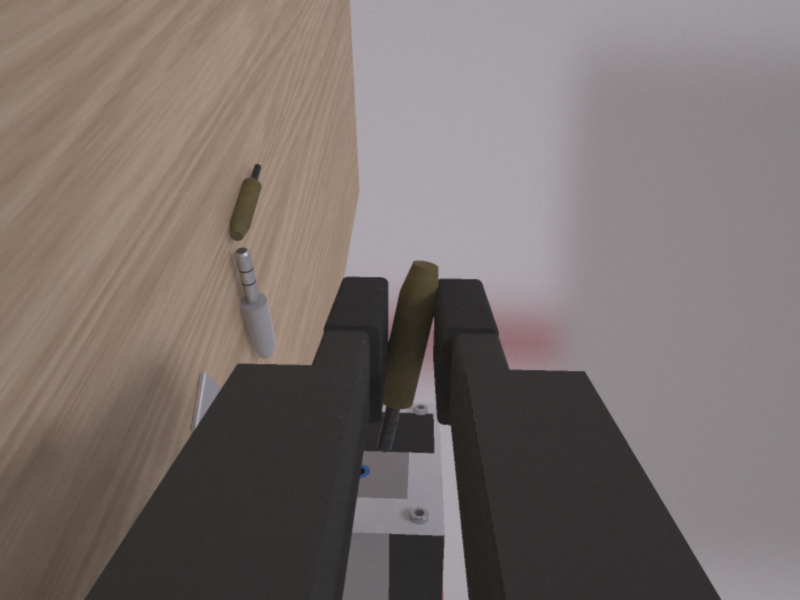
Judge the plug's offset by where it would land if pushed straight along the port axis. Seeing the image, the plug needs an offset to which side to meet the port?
The left
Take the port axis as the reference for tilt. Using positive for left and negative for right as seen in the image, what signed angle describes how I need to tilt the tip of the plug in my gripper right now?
-11°
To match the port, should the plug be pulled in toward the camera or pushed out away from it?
Pushed out
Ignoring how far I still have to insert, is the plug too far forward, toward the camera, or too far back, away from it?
It's too far forward.
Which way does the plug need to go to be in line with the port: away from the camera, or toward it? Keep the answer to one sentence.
It needs to go away from the camera.
